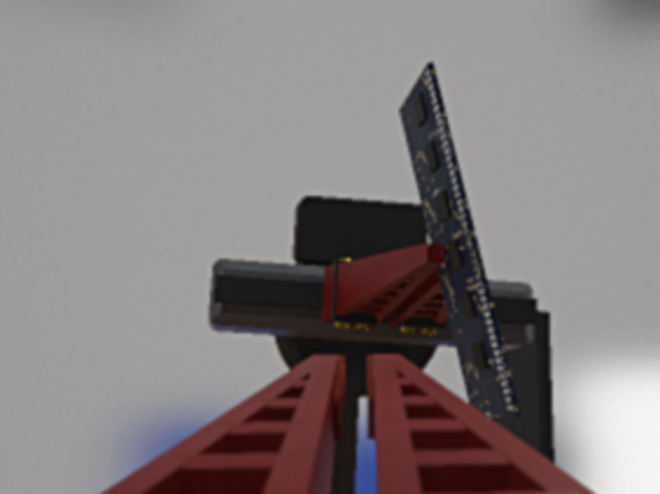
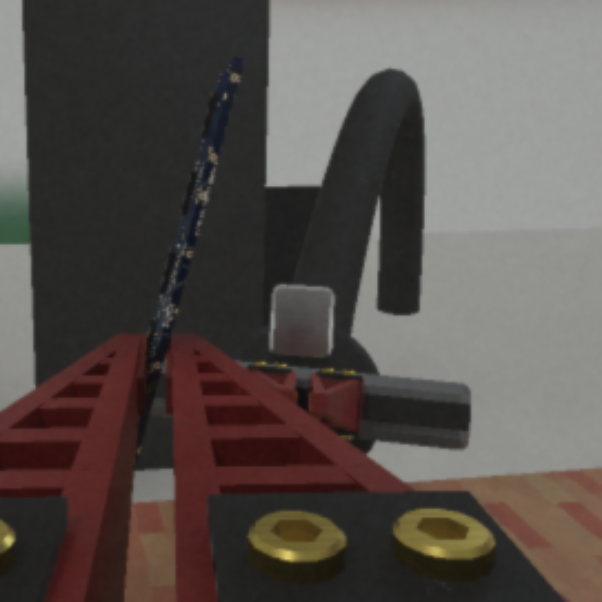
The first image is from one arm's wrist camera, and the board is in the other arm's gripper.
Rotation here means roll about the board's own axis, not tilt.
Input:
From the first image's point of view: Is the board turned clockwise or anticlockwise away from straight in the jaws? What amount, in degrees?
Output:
anticlockwise, 16°

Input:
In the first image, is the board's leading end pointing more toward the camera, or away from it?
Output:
toward

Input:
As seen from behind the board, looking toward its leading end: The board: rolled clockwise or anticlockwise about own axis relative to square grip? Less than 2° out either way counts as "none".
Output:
clockwise

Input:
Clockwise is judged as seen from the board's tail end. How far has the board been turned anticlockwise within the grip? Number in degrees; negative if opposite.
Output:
-16
